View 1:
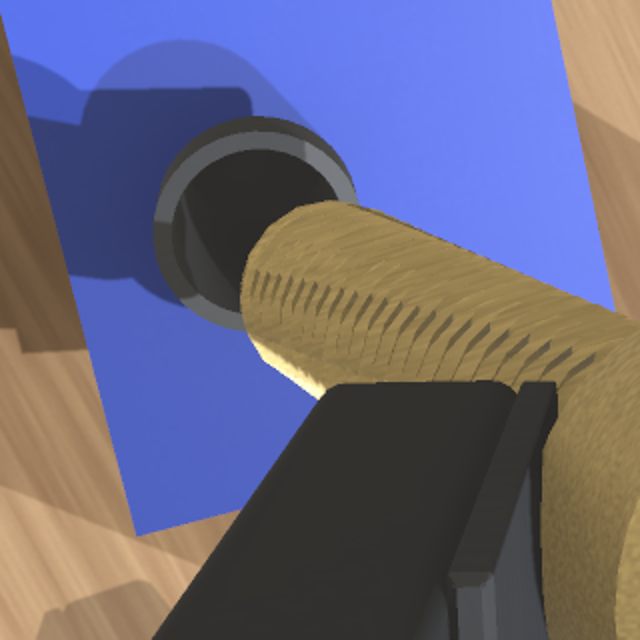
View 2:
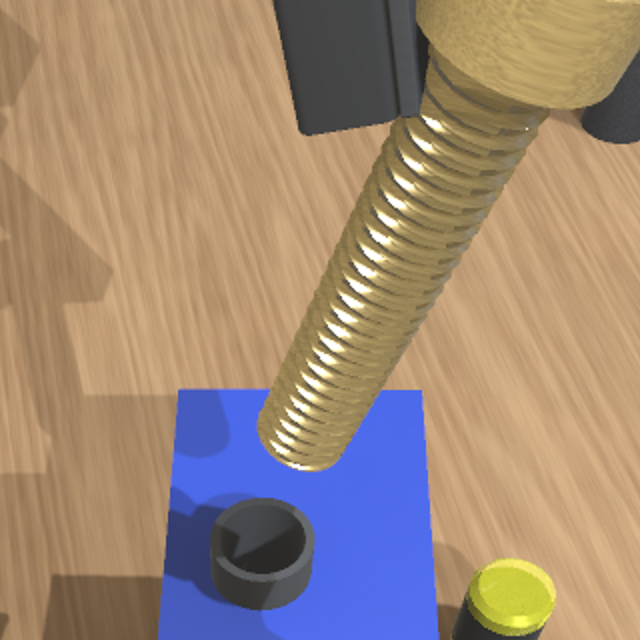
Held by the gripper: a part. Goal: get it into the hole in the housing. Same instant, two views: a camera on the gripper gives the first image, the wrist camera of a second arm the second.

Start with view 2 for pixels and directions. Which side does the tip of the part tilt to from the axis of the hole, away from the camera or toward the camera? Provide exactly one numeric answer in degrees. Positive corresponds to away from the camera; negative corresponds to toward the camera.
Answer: 1
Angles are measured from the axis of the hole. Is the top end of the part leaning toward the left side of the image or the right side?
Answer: Right side
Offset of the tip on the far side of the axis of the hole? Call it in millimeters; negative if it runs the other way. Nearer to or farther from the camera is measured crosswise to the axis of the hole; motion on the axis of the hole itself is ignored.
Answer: -0.1
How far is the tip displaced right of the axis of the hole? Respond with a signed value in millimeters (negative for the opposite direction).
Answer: 5.5
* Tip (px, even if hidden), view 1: [327, 289]
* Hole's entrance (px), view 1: [259, 232]
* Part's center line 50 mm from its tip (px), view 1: [588, 434]
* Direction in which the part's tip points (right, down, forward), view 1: [-0.50, -0.10, 0.86]
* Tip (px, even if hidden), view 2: [299, 435]
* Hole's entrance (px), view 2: [262, 538]
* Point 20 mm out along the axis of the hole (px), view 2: [265, 467]
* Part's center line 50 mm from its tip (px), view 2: [440, 170]
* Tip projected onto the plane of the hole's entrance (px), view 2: [290, 540]
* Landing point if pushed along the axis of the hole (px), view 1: [315, 222]
